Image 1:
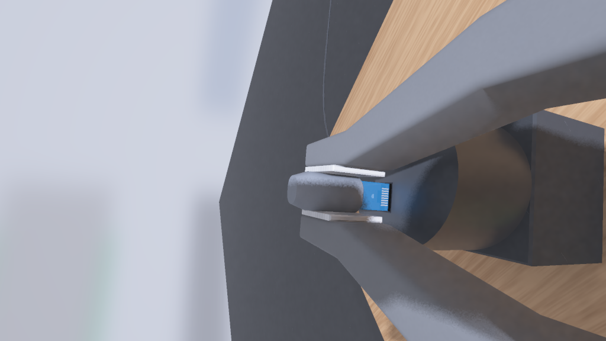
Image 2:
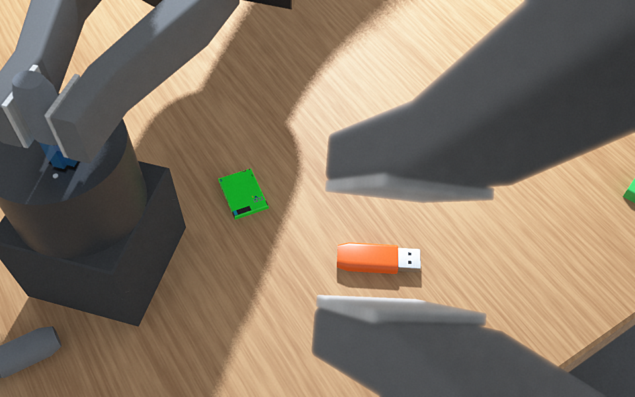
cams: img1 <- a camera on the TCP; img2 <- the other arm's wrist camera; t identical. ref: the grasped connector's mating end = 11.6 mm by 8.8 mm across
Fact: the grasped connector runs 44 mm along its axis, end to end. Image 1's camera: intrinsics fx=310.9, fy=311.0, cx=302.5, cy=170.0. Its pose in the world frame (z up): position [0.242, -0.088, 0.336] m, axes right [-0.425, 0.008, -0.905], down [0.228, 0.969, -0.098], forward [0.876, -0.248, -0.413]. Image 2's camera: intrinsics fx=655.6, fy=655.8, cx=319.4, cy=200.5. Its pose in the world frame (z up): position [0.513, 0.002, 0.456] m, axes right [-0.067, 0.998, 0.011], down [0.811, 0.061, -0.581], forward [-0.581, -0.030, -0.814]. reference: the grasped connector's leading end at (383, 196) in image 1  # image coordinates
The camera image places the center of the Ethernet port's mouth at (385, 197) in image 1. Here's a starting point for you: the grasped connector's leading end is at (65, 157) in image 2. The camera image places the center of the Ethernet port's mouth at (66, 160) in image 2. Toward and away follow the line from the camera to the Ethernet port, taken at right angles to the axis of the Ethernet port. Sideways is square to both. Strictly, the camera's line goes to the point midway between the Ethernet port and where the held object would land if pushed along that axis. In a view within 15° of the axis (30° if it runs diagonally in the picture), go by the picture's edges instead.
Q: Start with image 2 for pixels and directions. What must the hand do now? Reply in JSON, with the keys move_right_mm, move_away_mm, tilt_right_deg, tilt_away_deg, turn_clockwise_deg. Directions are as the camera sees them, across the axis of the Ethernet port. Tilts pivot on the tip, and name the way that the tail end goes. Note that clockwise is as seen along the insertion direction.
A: {"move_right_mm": -0.2, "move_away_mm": -0.2, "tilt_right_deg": 0, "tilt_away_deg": 0, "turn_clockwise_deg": 0}
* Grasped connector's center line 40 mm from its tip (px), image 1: (301, 190)
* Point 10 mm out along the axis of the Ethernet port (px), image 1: (367, 195)
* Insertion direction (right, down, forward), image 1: [0.91, 0.10, 0.41]
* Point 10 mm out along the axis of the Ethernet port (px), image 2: (58, 144)
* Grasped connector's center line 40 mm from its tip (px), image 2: (31, 87)
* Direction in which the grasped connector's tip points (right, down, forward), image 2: [-0.01, 0.58, 0.81]
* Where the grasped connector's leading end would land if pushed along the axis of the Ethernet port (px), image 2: (66, 159)
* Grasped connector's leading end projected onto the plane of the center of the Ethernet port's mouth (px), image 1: (386, 197)
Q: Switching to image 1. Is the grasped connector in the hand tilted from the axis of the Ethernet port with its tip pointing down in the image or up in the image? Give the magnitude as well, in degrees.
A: 0°
